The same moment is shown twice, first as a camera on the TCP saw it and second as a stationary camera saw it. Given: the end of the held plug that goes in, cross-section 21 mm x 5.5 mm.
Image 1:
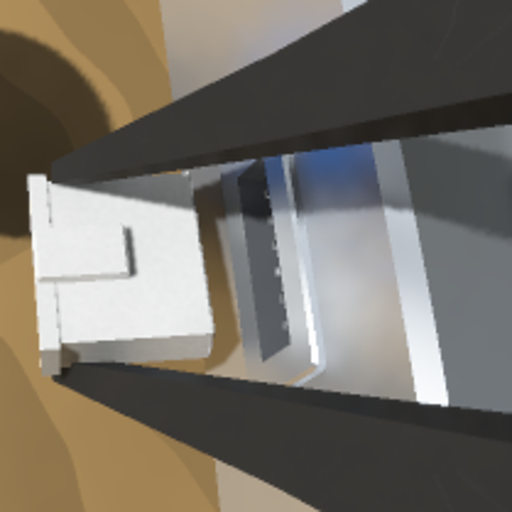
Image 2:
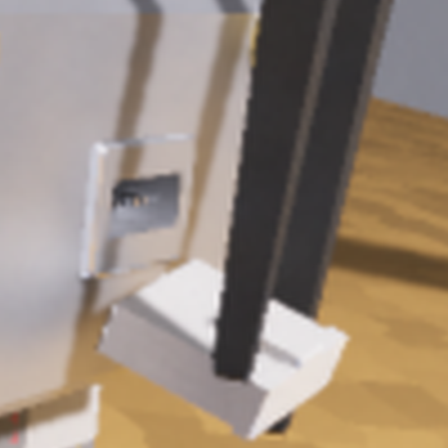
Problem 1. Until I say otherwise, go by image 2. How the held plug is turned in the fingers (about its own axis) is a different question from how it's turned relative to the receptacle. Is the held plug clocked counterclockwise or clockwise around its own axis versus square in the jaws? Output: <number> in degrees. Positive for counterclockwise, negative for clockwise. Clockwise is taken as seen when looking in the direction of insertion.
31.8
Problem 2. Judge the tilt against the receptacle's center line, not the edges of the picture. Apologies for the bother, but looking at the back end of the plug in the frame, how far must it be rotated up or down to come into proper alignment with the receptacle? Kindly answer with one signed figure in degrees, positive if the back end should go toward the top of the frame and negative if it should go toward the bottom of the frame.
+19.9°
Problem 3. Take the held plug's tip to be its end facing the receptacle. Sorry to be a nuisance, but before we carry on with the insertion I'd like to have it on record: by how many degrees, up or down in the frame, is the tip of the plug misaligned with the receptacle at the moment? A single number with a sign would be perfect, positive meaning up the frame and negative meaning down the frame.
+19.9°
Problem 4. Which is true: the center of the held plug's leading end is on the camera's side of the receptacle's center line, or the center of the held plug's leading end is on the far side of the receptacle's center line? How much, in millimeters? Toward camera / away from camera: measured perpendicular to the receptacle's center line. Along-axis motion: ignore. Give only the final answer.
2.1 mm to the camera's side
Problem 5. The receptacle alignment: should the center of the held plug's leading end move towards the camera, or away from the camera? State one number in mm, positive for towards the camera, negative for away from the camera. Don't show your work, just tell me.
-2.1
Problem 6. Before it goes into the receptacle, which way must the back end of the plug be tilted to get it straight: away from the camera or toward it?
The back end must be tilted 2.6° toward the camera.
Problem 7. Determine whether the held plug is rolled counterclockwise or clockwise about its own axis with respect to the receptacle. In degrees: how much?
9.4 degrees counterclockwise
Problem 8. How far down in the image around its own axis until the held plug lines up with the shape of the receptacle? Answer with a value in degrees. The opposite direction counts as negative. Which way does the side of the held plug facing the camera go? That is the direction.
-9.4
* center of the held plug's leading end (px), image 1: (200, 263)
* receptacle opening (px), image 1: (263, 256)
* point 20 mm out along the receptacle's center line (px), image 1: (86, 240)
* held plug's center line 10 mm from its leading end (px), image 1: (111, 268)
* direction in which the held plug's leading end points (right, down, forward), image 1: [1.00, -0.06, 0.03]
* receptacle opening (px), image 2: (146, 204)
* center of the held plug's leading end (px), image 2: (145, 302)
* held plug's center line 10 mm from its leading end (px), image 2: (227, 347)
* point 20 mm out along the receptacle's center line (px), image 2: (329, 229)
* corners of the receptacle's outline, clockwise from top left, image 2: (113, 181), (182, 171), (177, 226), (108, 239)
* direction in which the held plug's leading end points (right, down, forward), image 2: [-0.82, -0.46, 0.33]
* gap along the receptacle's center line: 2.1 mm
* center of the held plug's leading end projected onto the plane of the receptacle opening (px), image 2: (126, 299)
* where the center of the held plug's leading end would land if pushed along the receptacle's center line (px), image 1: (216, 264)
